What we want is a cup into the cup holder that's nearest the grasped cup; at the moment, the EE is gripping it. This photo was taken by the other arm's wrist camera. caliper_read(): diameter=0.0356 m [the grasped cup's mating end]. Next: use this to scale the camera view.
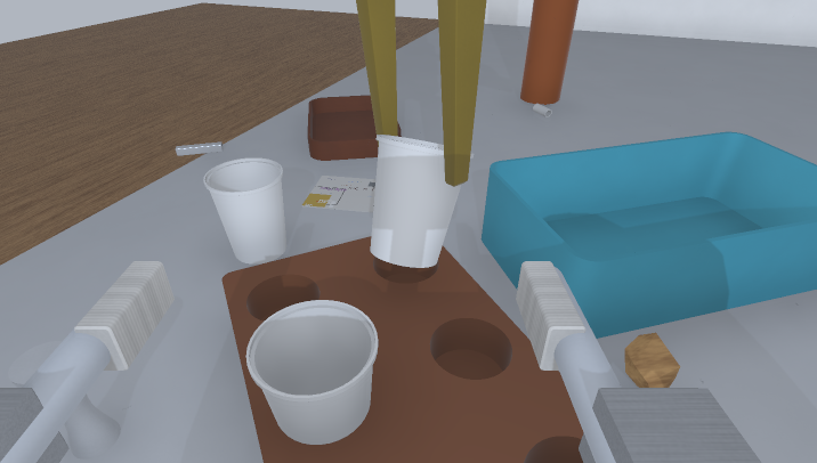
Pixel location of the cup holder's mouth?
x=405, y=262
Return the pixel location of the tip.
x=403, y=255
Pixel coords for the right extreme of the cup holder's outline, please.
x=438, y=262
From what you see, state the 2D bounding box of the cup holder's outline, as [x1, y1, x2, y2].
[373, 243, 438, 283]
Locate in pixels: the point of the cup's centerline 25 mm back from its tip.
x=412, y=209
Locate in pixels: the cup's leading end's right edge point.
x=436, y=261
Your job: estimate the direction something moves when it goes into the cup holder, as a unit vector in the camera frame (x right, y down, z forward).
[0.01, 0.80, 0.60]
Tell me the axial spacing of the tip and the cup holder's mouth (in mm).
18.5
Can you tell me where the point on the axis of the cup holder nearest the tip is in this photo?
x=405, y=235
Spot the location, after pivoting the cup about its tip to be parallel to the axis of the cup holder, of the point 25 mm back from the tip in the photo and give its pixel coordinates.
x=403, y=214
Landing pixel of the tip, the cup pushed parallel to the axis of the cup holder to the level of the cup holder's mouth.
x=403, y=282
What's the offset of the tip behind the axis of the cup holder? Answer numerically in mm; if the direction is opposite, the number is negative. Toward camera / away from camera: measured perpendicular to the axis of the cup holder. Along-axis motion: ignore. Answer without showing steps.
-18.0
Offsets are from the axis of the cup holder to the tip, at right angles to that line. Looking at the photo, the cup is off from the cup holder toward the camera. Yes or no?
Yes
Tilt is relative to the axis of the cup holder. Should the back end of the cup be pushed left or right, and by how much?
Left, 10.6°
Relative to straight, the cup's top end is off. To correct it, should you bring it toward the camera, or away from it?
toward
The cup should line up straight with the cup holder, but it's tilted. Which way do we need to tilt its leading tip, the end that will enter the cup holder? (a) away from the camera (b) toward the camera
a
